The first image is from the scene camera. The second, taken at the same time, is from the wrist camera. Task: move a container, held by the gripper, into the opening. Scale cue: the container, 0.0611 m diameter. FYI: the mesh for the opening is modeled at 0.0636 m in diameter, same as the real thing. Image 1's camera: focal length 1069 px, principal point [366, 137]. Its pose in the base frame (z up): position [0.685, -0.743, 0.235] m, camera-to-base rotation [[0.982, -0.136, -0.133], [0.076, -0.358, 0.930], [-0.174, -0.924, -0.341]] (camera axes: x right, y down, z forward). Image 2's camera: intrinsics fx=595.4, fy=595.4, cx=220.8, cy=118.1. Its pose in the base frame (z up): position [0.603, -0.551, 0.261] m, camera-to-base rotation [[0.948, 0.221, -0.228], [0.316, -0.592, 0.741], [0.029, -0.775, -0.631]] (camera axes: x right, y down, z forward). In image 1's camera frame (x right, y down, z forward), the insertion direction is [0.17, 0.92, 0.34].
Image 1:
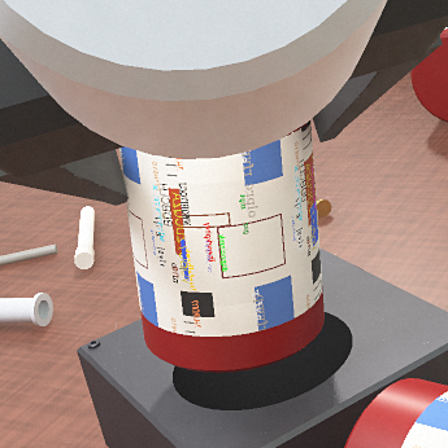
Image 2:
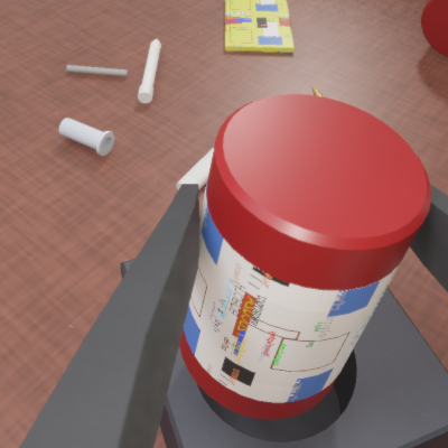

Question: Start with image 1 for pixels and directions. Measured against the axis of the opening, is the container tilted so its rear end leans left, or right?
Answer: right
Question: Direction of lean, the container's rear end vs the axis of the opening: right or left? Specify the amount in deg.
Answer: 7 degrees right
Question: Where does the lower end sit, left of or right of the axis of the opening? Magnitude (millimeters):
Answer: 7 mm left
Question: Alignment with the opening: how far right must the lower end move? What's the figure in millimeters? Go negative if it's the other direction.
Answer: 7
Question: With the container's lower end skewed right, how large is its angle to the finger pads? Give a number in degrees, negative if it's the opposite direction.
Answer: -10
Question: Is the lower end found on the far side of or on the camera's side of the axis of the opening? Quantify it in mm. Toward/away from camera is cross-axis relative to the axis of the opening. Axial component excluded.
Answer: 0 mm
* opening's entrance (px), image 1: [262, 355]
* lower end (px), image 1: [235, 329]
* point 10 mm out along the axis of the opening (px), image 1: [256, 330]
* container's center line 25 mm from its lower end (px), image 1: [228, 262]
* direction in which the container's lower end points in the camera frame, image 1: [0.05, 0.95, 0.31]
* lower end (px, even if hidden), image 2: [258, 338]
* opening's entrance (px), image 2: [274, 356]
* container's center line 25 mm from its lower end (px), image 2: [273, 299]
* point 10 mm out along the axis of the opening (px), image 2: [276, 342]
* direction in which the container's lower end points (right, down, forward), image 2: [-0.16, 0.77, 0.62]
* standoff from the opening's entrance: 13 mm
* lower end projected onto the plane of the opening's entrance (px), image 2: [256, 356]
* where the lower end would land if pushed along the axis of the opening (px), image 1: [243, 361]
